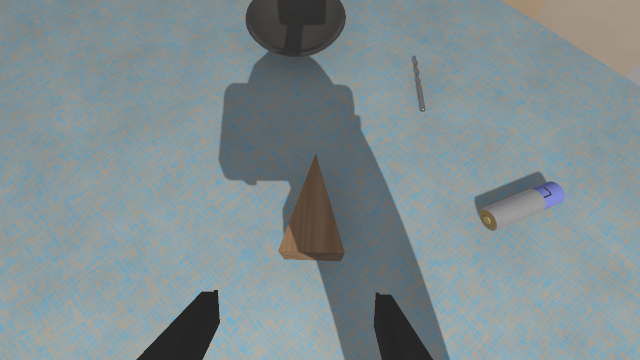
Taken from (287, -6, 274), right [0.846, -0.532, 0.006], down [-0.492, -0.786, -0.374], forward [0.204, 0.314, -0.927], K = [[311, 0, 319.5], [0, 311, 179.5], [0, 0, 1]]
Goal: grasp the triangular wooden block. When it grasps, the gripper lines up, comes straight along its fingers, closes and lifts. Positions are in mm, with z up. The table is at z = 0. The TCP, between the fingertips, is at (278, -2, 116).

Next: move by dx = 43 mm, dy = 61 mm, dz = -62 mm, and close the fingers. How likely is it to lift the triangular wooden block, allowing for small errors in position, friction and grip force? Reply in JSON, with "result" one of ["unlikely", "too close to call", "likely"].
{"result": "unlikely"}

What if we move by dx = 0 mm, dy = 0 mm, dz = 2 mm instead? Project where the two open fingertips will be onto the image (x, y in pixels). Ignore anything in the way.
(217, 306) and (375, 309)

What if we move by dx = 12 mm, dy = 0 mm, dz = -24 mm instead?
(251, 294) and (384, 296)

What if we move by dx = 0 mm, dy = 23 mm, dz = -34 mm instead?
(219, 271) and (342, 273)

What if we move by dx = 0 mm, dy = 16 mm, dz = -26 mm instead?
(220, 280) and (349, 282)

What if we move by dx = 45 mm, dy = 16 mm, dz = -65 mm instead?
(294, 249) and (397, 251)

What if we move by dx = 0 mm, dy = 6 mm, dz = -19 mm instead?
(225, 296) and (362, 298)

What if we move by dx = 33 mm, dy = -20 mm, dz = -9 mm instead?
(302, 304) and (448, 306)

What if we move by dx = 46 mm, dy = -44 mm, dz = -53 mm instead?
(343, 327) and (462, 329)
